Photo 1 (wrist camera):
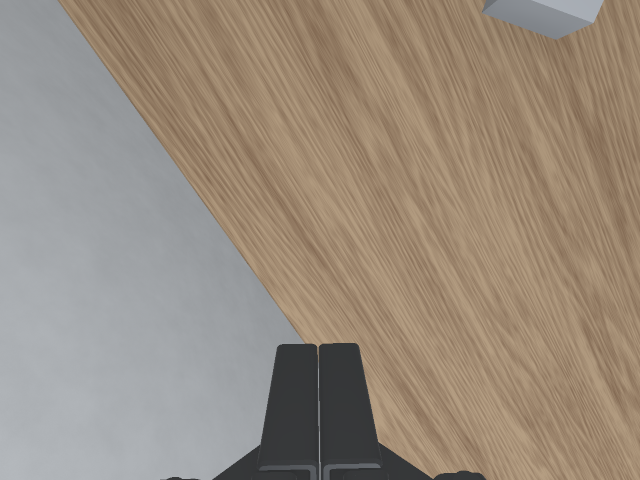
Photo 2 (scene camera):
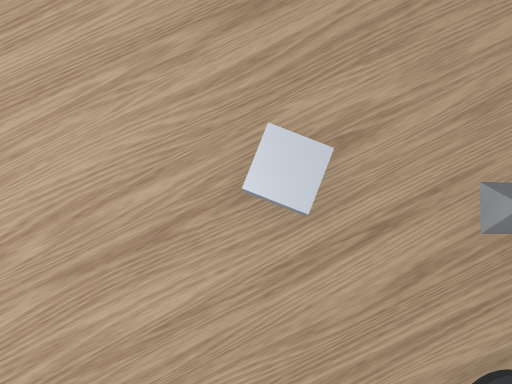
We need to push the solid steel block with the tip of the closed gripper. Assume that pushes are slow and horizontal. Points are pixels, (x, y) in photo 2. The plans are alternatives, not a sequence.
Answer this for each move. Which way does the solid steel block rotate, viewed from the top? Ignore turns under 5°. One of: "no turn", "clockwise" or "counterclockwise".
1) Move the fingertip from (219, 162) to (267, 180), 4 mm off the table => counterclockwise
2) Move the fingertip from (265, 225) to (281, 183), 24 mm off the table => no turn
